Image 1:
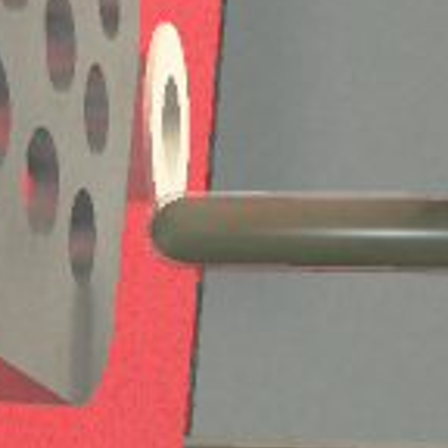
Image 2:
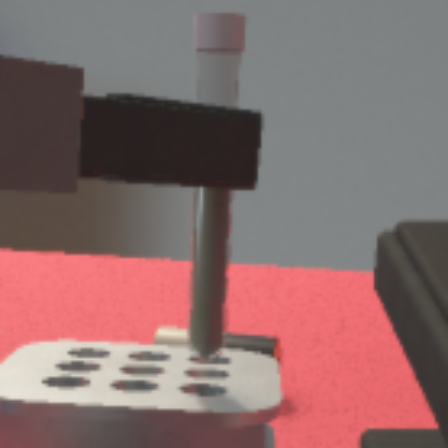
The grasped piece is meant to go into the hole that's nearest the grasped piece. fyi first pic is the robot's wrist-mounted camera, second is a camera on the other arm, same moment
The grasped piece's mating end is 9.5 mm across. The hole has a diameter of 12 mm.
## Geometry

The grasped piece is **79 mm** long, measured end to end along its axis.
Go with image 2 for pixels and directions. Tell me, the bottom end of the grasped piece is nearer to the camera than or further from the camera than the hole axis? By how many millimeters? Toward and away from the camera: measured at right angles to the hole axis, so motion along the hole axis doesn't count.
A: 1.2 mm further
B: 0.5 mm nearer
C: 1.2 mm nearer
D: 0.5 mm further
A
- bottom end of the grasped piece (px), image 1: (145, 229)
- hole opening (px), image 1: (83, 237)
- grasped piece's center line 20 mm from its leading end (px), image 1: (310, 232)
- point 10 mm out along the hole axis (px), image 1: (165, 239)
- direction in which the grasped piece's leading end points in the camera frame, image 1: [-1.00, -0.01, 0.05]
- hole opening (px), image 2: (203, 389)
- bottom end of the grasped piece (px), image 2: (205, 358)
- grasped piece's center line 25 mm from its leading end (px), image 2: (210, 256)
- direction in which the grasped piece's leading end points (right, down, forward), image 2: [-0.04, 0.97, 0.22]
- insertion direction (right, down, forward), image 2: [-0.04, 0.97, 0.23]
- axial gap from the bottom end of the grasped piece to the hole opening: 7.5 mm
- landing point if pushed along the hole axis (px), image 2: (204, 388)
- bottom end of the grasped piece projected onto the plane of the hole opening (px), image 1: (84, 229)
